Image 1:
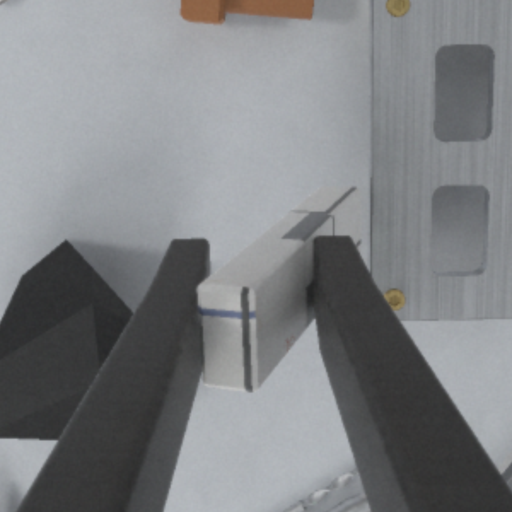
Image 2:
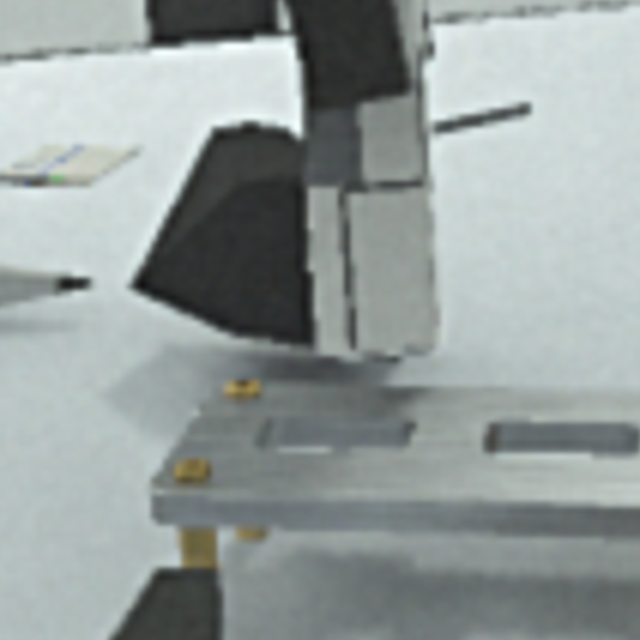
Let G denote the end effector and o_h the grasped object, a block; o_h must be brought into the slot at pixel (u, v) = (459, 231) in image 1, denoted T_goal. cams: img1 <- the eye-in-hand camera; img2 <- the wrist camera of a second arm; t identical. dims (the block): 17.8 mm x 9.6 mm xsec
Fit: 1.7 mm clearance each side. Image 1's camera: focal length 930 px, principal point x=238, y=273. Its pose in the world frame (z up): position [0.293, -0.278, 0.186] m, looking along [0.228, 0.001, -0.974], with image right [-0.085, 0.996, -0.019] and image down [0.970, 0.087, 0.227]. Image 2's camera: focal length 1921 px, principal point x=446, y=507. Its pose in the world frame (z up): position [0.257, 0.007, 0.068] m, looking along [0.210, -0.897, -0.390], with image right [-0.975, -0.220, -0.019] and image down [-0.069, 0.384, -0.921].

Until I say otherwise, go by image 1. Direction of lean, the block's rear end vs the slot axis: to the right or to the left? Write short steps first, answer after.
Tip at x=340, y=224
50 mm back along its center line: x=270, y=295
If it were straight, that would be at x=365, y=274
The difference has a component of 93.9 px to the left
At about 5.67 px/mm, that's 93.9 / 5.67 = 16.6 mm
Its rear end leans asin(16.6 / 50) = 19° that way, so its tip points to the right
Final answer: Left

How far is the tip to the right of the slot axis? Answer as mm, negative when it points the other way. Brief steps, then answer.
Tip at x=340, y=224, slot at x=459, y=231
Gap along the axis ≈ 2.1 mm
Pushed straight in, it lands at x=340, y=222
Its miss has a component of 120.1 px to the left
Scale that way ≈ 4.39 px/mm
Offset = 120.1 / 4.39 = 27.4 mm
Final answer: -27.4

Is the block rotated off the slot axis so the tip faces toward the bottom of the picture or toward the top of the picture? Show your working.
Tip at x=340, y=224
50 mm back along its center line: x=270, y=295
If it were straight, that would be at x=365, y=274
The difference has a component of 25.6 px toward the bottom of the picture
At about 5.5 px/mm, that's 25.6 / 5.5 = 4.7 mm
Its rear end leans asin(4.7 / 50) = 5° that way, so its tip points toward the top of the picture
Final answer: Up

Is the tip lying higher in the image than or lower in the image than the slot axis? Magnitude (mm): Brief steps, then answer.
Tip at x=340, y=224, slot at x=459, y=231
Gap along the axis ≈ 2.1 mm
Pushed straight in, it lands at x=340, y=222
Its miss has a component of 8.3 px toward the top of the picture
Scale that way ≈ 4.31 px/mm
Offset = 8.3 / 4.31 = 1.9 mm
Final answer: Higher, 1.9 mm
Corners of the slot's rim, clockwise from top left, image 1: x=432, y=185, x=489, y=184, x=486, y=275, x=430, y=276
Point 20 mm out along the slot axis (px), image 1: x=480, y=248
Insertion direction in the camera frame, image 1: [0.02, -0.23, 0.97]
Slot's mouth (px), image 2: x=335, y=433
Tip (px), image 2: x=382, y=355
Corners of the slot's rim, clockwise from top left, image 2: x=267, y=415, x=418, y=418, x=405, y=452, x=248, y=448
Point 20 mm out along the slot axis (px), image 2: x=328, y=291
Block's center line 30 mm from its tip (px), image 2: x=368, y=152
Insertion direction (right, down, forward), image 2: [0.02, 0.92, 0.39]
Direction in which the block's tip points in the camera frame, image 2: [0.06, 1.00, 0.05]
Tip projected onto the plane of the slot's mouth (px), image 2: x=382, y=368
